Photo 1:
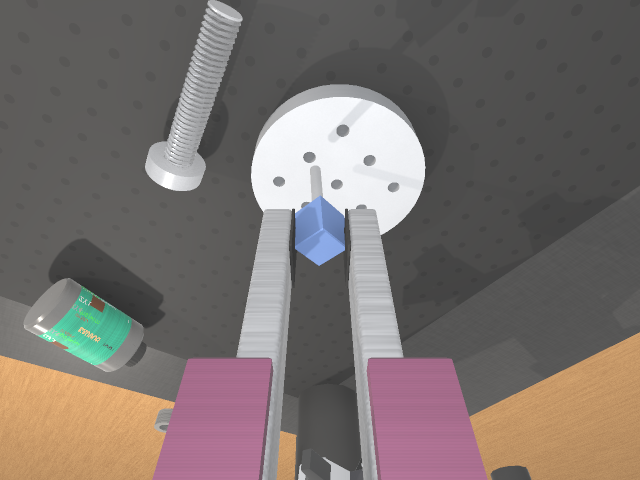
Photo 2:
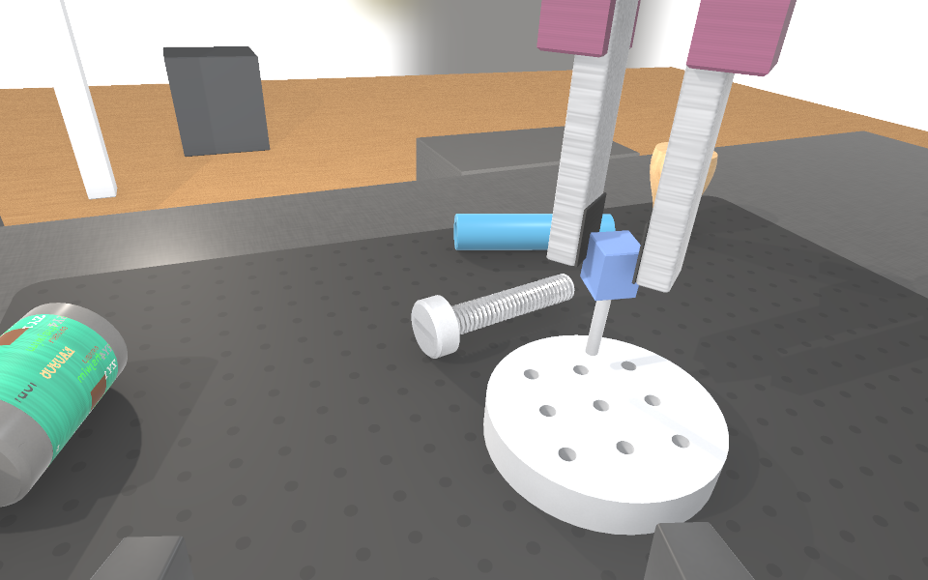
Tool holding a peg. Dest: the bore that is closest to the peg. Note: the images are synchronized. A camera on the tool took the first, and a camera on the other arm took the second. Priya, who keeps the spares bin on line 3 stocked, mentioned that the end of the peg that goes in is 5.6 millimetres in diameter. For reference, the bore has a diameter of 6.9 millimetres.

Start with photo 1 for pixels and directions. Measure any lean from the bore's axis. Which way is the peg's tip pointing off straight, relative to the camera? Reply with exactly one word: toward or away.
toward
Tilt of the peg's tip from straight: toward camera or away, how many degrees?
Toward, 5°
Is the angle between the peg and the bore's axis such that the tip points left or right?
left
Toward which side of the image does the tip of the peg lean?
Left
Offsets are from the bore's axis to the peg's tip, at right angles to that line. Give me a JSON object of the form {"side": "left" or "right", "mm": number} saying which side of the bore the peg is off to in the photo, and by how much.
{"side": "right", "mm": 3}
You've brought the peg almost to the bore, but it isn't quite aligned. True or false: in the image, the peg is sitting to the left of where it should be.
False
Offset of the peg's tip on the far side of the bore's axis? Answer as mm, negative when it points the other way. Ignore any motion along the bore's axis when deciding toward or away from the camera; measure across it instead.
0
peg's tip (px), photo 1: (315, 169)
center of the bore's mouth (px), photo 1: (309, 157)
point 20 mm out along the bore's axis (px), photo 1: (309, 177)
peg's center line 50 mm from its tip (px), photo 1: (320, 238)
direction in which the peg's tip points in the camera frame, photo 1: [-0.05, -0.72, 0.69]
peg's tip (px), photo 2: (591, 351)
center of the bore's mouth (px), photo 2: (580, 370)
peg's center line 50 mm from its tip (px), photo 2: (614, 255)
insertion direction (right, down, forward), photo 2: [-0.05, 0.86, 0.51]
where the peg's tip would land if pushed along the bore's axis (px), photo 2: (587, 373)
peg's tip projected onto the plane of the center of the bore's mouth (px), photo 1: (315, 158)
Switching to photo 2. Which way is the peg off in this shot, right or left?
It's off to the right.
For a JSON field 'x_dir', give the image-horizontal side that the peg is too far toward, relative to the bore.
right
